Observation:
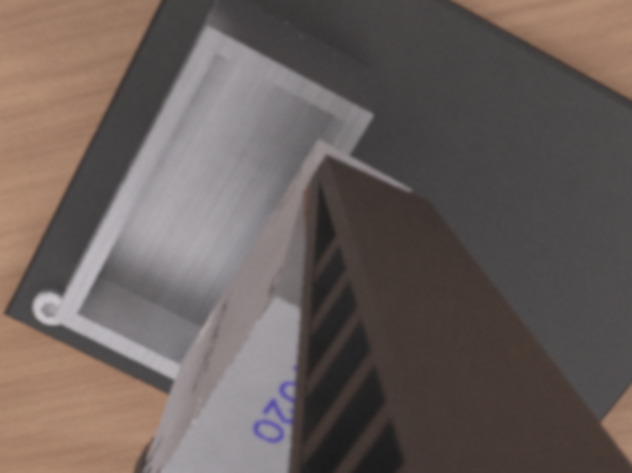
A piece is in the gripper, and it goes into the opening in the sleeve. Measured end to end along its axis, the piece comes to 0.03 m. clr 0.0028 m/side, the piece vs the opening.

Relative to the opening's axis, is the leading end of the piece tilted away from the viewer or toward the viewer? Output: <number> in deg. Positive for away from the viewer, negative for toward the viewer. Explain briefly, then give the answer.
If it were straight, the piece would be seen about 29° from end-on
It's seen about 33° from end-on
Its tail end leans 33 - 29 = 4° away from the viewer, so its leading end points toward the viewer
Answer: -4
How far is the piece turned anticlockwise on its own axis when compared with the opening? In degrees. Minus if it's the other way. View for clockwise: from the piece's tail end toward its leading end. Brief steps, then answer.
Across its leading end, its midline runs from (245,257) to (333,303)
Matched to the opening, that would run from (245,257) to (333,303)
So it's rolled about 0°
Answer: 0
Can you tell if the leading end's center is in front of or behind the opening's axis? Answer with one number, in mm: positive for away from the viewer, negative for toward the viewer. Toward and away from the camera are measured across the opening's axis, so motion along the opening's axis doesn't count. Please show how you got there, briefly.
Leading end at (290,280), opening at (204,222)
Gap along the axis ≈ 14.7 mm
Pushed straight in, it lands at (300,221)
Its miss has a component of 23.8 px toward the viewer
Scale that way ≈ 7.36 px/mm
Offset = 23.8 / 7.36 = 3.2 mm
Answer: -3.2
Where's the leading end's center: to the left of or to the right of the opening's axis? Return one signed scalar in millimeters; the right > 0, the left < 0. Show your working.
Leading end at (290,280), opening at (204,222)
Gap along the axis ≈ 14.7 mm
Pushed straight in, it lands at (300,221)
Its miss has a component of 92.9 px to the right
Scale that way ≈ 8.28 px/mm
Offset = 92.9 / 8.28 = 11.2 mm
Answer: +11.2
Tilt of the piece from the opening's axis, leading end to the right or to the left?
Right
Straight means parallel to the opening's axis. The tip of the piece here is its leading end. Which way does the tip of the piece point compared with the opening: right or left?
Right
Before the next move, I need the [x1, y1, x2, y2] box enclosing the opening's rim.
[76, 52, 346, 372]
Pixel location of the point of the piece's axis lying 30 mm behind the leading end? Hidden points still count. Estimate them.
(244,449)
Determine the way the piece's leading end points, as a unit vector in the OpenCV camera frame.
[0.15, -0.54, 0.82]
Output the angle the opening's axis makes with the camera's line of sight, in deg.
28°
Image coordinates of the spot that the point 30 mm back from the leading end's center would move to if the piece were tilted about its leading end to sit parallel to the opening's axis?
(261,434)
